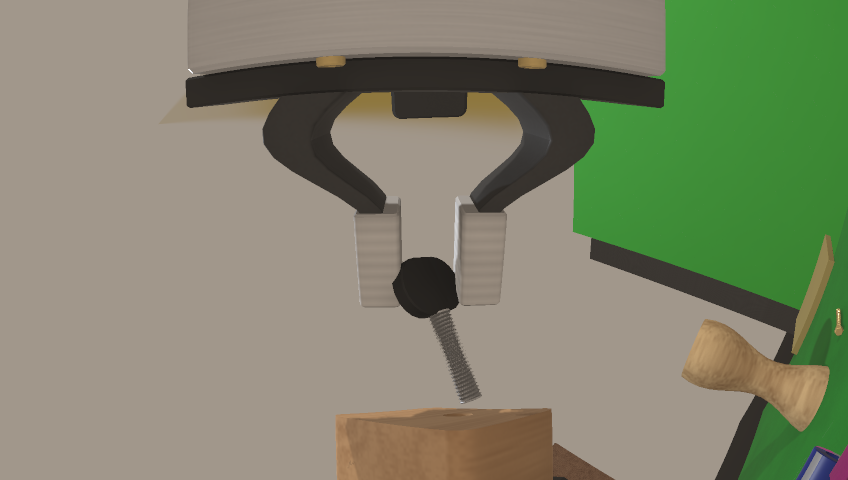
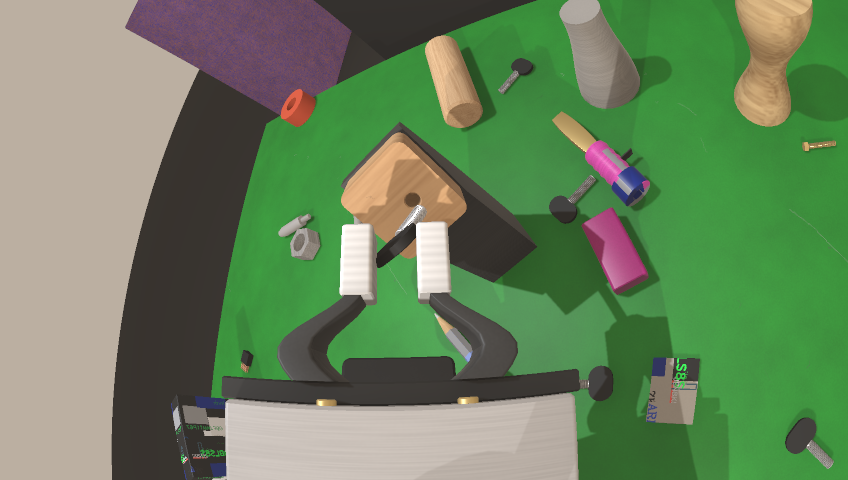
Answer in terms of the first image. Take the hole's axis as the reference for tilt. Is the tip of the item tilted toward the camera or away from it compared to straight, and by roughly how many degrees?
Away from the camera, 4°

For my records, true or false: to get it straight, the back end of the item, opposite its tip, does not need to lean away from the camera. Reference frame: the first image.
False

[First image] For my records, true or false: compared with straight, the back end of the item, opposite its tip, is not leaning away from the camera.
True

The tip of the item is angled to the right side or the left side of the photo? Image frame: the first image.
It is angled to the right side.

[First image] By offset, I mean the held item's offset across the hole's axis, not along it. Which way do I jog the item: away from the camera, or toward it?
away

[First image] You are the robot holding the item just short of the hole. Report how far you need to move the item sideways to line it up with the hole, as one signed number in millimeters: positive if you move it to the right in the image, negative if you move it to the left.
-2.9 mm
